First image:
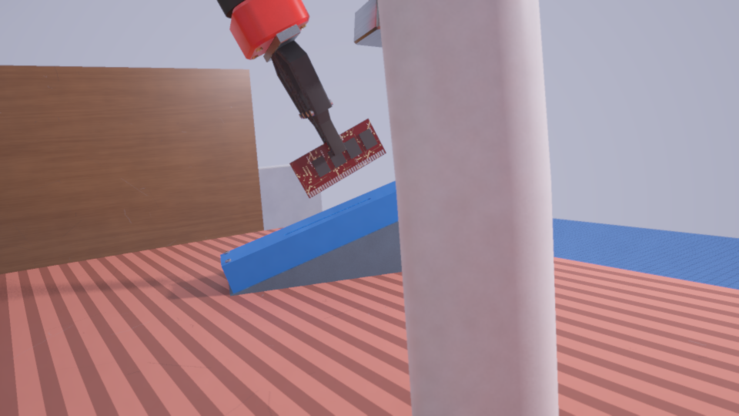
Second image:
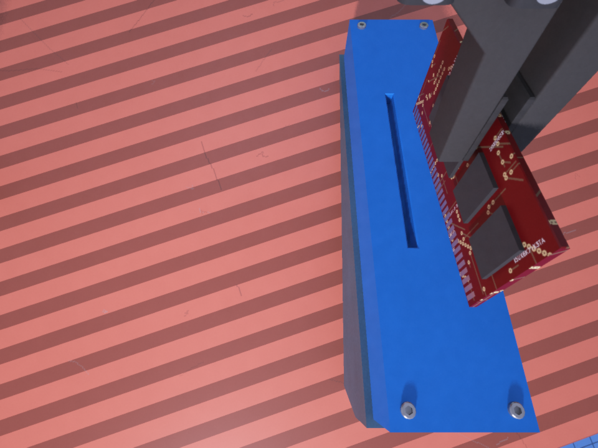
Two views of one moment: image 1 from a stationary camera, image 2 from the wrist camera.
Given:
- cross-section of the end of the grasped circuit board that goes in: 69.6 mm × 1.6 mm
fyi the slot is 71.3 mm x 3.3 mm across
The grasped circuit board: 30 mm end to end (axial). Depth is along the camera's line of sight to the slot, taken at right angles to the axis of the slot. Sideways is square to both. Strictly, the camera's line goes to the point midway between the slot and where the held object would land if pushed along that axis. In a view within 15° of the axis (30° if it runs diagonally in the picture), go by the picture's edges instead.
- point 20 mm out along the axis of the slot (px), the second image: (417, 127)
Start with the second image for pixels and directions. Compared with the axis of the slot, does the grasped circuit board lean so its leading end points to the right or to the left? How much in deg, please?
5° right
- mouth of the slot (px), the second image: (400, 161)
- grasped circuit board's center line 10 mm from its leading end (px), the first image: (342, 164)
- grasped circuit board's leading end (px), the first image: (348, 175)
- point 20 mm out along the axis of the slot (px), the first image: (319, 192)
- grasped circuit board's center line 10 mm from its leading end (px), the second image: (451, 167)
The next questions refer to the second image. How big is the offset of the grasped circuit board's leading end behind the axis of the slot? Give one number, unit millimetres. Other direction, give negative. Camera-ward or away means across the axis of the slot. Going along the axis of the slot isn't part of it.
-20.9
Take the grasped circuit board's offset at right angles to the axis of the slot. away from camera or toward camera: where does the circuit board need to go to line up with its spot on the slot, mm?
away from camera, 20.9 mm
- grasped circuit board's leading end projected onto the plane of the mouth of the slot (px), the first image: (358, 202)
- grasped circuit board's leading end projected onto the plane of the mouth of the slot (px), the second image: (411, 221)
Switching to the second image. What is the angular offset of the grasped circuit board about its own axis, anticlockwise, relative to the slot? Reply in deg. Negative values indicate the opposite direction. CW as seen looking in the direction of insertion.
0
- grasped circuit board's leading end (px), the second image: (437, 190)
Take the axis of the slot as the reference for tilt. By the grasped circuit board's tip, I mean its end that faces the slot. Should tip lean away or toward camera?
away
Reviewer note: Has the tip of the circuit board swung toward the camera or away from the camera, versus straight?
The tip has swung 7° toward the camera.
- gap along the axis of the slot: 22.9 mm
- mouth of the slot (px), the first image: (328, 216)
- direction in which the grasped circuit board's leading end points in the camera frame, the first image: [0.46, 0.85, 0.25]
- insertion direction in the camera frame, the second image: [0.00, 0.40, 0.92]
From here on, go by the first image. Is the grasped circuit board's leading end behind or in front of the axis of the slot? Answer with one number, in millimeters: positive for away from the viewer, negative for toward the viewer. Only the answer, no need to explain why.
5.6
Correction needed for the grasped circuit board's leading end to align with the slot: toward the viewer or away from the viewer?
toward
